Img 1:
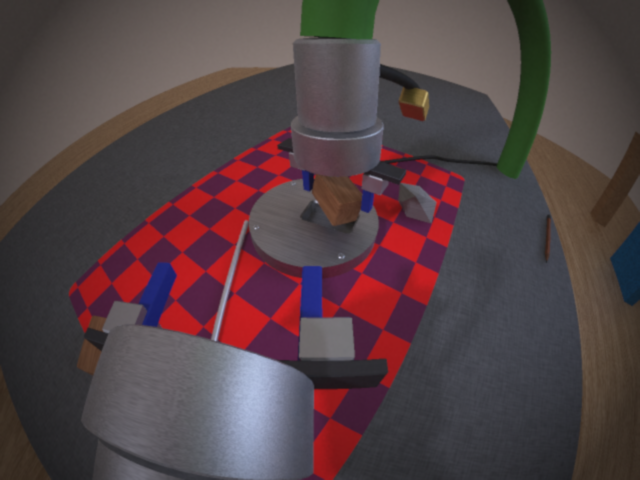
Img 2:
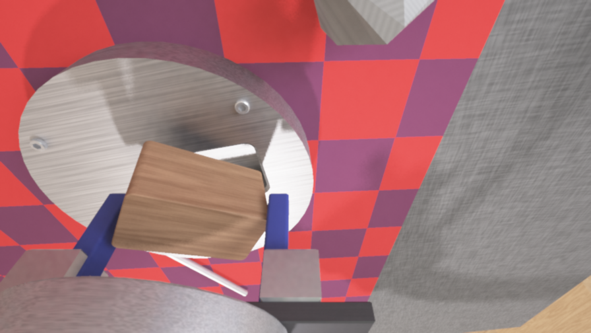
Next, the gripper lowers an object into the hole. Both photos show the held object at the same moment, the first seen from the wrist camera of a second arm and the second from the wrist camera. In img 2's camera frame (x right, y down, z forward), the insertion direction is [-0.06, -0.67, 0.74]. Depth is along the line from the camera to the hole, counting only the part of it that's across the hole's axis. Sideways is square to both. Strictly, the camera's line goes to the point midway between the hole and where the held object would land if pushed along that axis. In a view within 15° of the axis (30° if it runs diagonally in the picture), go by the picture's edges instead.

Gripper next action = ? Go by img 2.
Tilt the object's tail end 8° left and 5° away from the camera, pivoting on its leading end. Turn it 41° counterclockwise, as seen from its tail end. Shift the object 3.9 mm right and 6.7 mm away from the camera. Then slide it straight in.

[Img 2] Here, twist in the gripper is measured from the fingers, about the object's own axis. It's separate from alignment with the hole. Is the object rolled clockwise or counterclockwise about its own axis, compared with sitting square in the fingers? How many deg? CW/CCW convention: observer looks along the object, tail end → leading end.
31° clockwise

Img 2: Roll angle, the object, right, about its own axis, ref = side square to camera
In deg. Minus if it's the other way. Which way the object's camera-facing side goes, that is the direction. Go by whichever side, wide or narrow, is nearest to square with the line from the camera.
15

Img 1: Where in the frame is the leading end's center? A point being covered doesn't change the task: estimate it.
(333, 205)

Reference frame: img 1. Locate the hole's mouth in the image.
(330, 215)

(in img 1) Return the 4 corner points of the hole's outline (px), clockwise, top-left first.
(312, 200), (358, 214), (350, 233), (300, 217)

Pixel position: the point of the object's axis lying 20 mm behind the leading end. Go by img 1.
(337, 192)

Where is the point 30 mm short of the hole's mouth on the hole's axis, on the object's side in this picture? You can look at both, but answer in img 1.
(331, 194)

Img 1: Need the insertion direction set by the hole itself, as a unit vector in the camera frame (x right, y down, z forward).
[-0.03, 0.67, 0.74]

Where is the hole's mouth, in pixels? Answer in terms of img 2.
(208, 178)

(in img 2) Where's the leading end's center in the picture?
(199, 180)

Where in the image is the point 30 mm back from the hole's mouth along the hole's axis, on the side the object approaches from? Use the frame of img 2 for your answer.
(196, 224)

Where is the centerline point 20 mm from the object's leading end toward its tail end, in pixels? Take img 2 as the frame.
(197, 211)

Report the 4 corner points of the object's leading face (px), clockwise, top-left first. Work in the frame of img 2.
(145, 138), (263, 171), (239, 210), (130, 189)

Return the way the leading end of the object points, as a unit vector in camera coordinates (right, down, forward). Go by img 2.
[-0.22, -0.63, 0.74]

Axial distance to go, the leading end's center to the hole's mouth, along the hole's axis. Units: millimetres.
9.0 mm

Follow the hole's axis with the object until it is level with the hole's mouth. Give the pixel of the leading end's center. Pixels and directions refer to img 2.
(203, 167)

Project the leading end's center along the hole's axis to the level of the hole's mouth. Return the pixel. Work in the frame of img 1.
(332, 211)
